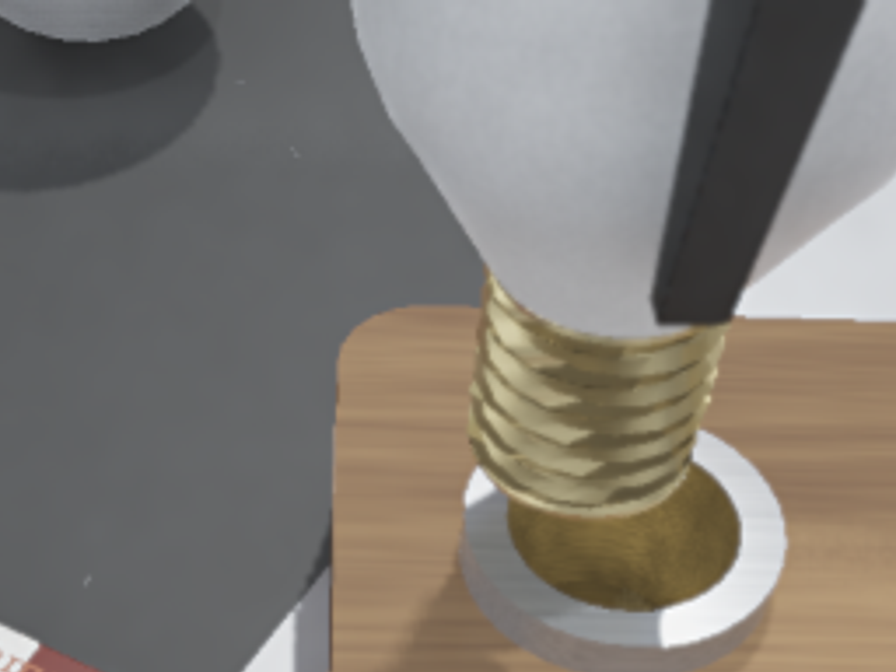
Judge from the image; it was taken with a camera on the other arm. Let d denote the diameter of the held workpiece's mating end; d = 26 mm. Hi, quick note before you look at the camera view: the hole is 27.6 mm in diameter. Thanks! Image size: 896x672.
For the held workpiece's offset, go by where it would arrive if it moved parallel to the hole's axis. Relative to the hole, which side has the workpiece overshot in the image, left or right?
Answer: Left

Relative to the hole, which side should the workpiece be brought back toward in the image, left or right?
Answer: Right

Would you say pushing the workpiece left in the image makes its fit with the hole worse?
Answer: Yes
